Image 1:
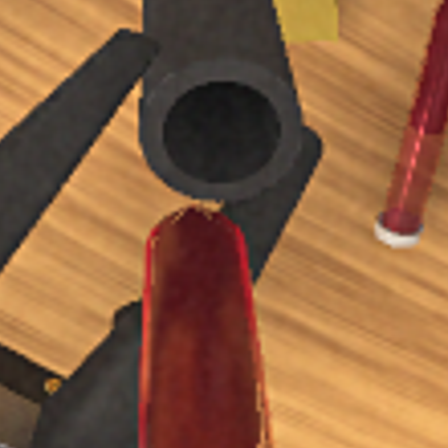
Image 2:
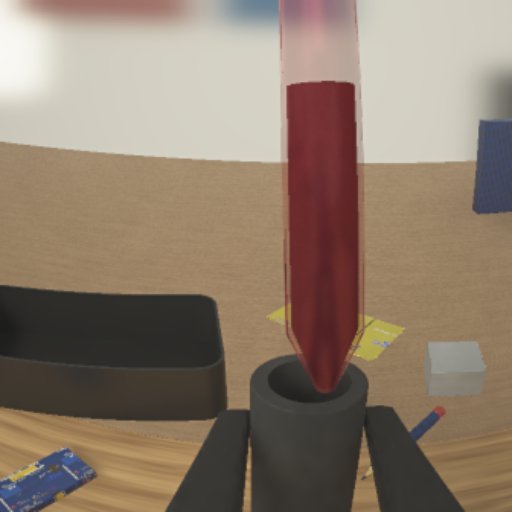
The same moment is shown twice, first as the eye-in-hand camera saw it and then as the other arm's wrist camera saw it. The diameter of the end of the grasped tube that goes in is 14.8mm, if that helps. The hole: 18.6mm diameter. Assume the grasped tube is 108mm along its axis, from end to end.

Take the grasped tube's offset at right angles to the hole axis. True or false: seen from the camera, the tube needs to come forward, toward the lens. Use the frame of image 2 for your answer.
False

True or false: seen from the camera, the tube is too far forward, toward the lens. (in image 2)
True

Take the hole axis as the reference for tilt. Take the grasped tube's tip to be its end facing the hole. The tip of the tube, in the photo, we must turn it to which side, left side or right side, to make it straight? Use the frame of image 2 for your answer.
left

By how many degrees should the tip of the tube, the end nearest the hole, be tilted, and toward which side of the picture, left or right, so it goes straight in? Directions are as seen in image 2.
3° to the left

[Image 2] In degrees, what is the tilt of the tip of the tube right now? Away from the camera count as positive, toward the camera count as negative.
-4°

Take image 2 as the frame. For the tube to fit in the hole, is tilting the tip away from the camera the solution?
Yes
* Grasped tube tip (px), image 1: (193, 214)
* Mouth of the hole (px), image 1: (221, 133)
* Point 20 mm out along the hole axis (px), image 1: (228, 195)
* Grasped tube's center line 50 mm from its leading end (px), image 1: (202, 386)
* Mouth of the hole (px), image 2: (309, 380)
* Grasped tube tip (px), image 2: (325, 388)
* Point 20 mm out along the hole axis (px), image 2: (313, 303)
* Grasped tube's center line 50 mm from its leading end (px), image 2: (321, 139)
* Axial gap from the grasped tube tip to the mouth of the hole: 6.0 mm
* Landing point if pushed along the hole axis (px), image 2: (323, 411)
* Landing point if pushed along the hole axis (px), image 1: (192, 196)

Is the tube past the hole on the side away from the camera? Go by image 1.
Yes

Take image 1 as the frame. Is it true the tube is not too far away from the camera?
No
